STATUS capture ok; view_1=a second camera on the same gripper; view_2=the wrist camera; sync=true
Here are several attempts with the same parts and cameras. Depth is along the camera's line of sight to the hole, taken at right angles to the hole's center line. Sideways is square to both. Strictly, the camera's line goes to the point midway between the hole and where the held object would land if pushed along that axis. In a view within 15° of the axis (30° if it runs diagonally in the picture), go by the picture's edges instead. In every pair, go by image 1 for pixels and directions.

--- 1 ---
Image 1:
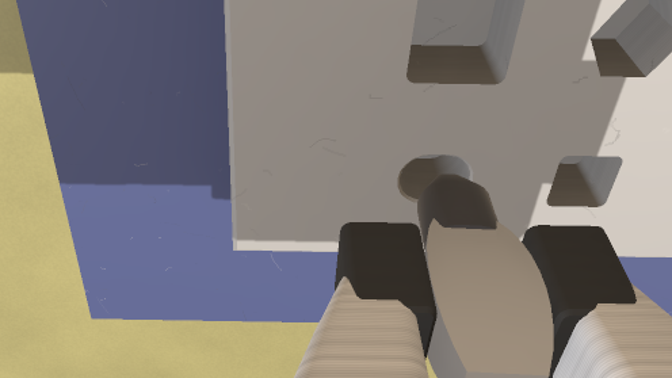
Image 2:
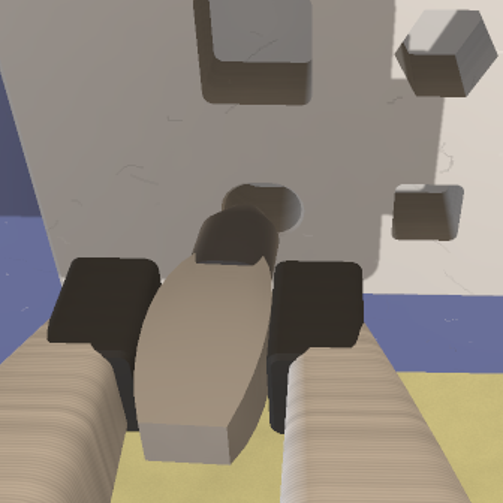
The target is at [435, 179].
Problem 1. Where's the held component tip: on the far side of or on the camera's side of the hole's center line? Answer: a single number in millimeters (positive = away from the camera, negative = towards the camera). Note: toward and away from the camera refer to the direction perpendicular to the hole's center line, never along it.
-7
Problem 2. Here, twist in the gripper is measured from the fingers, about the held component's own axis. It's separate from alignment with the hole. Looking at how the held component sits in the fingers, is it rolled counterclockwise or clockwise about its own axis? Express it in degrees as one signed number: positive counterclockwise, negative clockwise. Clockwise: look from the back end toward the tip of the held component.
0
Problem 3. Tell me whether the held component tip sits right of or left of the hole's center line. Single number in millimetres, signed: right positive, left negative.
+2
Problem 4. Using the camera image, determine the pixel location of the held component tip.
[448, 183]
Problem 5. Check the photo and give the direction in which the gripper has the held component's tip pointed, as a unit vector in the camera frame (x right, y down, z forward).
[0.06, -0.62, 0.78]

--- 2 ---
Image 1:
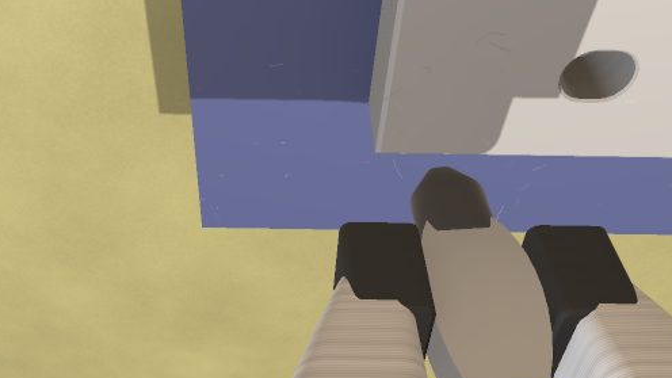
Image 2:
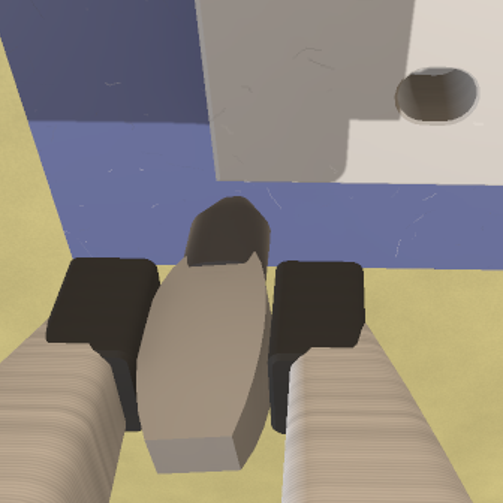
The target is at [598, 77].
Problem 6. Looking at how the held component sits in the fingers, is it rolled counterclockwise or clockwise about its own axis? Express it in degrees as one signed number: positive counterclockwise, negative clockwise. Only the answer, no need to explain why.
+6
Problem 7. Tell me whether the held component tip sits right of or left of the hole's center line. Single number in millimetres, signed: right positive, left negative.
-26
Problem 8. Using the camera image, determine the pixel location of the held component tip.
[440, 176]
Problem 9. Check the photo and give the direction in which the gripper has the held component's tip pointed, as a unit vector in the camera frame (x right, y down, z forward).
[0.01, -0.68, 0.74]

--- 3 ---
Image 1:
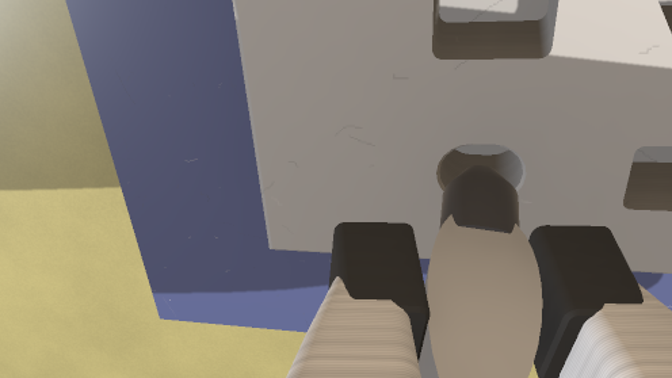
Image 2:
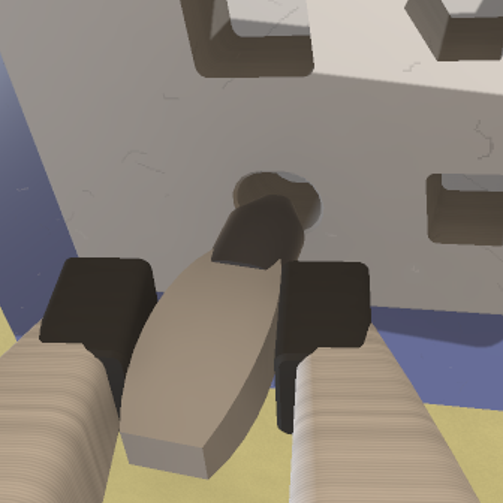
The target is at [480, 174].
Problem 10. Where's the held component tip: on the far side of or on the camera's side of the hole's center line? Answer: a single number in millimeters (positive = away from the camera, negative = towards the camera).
0
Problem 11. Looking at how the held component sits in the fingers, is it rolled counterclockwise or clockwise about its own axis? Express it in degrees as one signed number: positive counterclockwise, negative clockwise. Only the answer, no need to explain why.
0
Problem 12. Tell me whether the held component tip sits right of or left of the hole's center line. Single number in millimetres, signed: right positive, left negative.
0
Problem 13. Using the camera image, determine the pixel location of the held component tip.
[480, 175]
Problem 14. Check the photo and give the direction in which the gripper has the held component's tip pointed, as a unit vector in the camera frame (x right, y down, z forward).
[0.22, -0.68, 0.69]

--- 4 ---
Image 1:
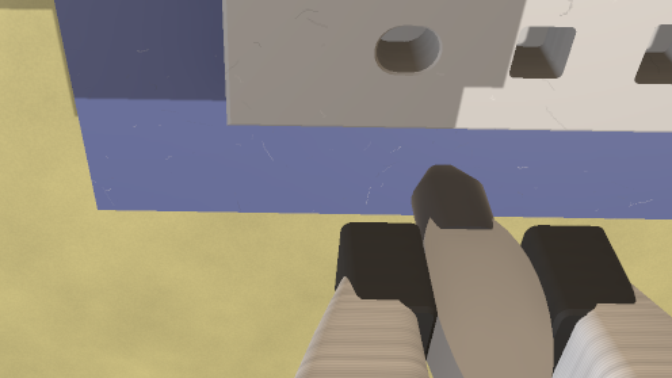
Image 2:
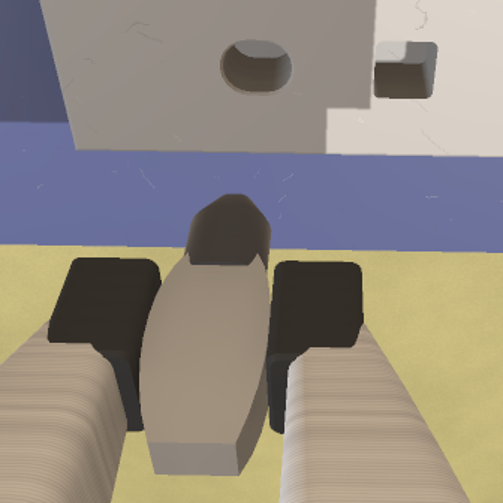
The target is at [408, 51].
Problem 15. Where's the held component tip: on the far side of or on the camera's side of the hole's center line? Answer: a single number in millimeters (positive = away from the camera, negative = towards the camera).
0
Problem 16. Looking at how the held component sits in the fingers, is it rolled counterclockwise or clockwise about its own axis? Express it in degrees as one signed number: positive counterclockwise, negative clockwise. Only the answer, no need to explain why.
0
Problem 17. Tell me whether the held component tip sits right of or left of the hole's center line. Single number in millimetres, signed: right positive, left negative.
0
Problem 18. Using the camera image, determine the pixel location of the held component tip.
[441, 174]
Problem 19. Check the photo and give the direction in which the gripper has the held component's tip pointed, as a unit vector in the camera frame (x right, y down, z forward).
[0.01, -0.70, 0.72]

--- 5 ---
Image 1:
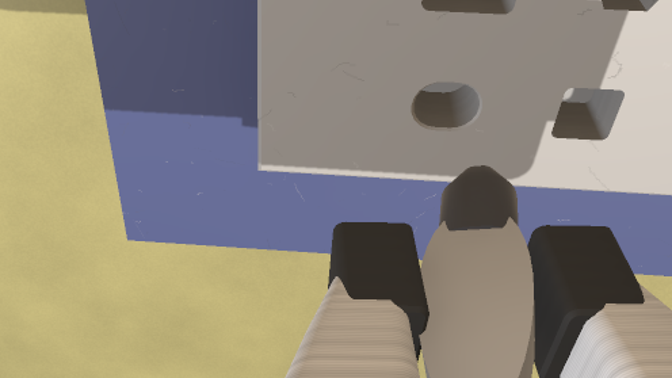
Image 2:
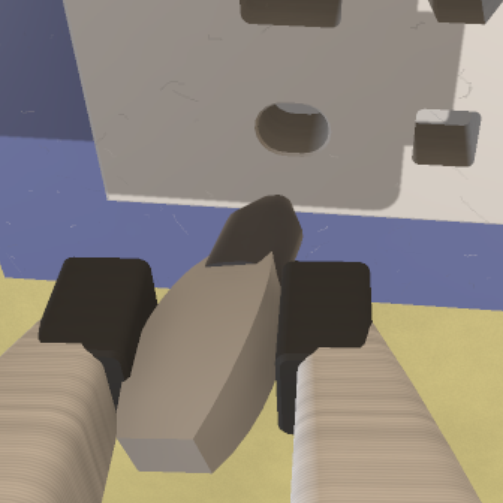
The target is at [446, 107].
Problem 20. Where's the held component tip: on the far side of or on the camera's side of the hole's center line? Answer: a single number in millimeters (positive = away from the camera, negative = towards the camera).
-5
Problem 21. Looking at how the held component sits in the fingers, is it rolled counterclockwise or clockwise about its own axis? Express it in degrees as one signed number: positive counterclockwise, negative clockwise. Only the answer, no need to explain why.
+15
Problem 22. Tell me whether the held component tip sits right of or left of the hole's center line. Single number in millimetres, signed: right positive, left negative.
+3
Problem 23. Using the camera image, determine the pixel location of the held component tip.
[478, 175]
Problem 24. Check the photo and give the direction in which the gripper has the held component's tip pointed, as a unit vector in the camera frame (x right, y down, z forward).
[0.22, -0.68, 0.70]

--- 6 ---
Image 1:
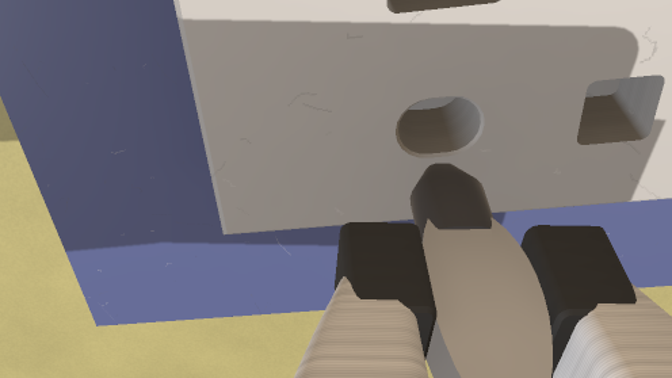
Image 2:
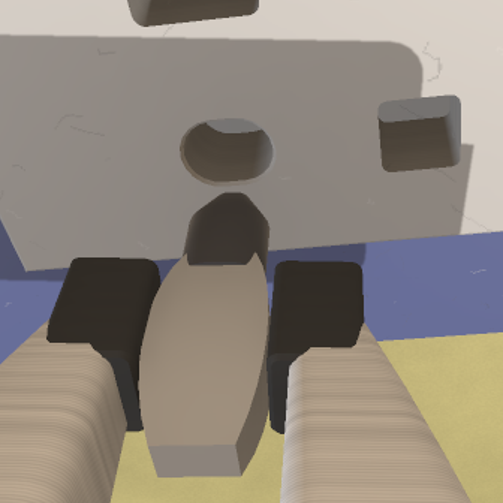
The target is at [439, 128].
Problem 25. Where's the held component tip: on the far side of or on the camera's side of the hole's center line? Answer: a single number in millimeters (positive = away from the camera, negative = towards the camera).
+5
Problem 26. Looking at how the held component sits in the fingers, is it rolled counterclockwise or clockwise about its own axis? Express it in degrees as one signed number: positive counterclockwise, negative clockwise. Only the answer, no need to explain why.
+2
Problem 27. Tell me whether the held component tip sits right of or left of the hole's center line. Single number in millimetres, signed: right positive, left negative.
-2
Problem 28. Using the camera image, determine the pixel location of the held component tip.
[440, 172]
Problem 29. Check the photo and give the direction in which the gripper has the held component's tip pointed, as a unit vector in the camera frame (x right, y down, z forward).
[0.01, -0.70, 0.71]
